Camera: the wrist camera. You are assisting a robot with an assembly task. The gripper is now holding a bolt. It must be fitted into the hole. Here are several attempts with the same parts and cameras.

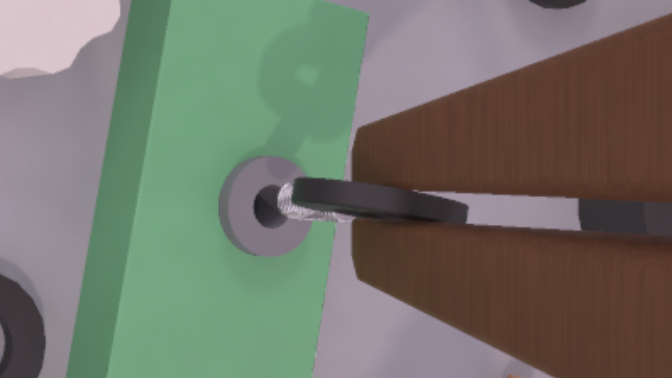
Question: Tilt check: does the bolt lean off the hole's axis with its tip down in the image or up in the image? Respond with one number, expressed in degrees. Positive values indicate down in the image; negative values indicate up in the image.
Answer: 0.0
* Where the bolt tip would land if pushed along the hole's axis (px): (257, 198)
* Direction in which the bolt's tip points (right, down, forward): [-0.51, 0.00, 0.86]

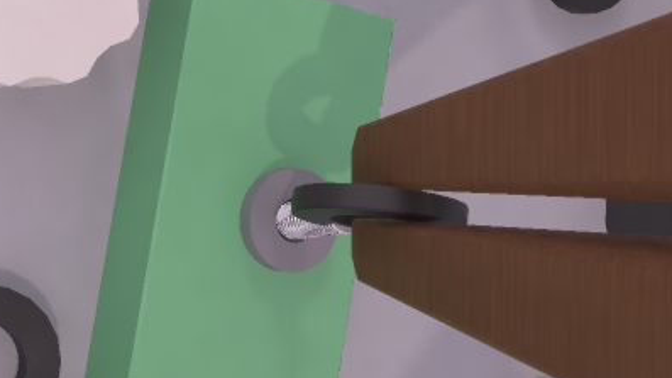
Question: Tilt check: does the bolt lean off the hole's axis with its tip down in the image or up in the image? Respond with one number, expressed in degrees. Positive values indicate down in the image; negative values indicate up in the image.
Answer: 5.4
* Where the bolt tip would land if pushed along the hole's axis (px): (285, 219)
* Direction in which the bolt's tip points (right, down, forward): [-0.52, 0.09, 0.85]

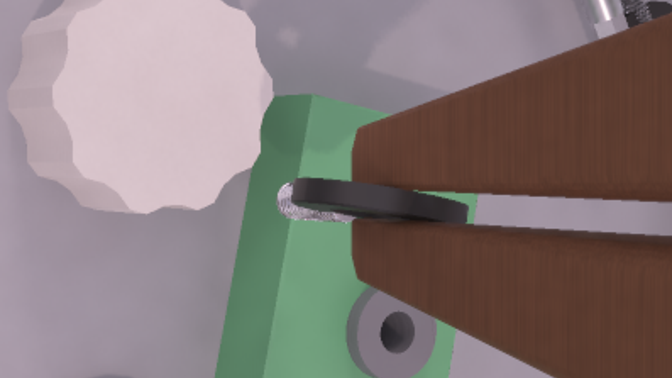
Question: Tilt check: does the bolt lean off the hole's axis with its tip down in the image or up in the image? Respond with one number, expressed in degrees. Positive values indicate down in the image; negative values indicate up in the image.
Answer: 0.0
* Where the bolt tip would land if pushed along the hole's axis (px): (269, 199)
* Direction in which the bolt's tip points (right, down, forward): [-0.51, 0.00, 0.86]
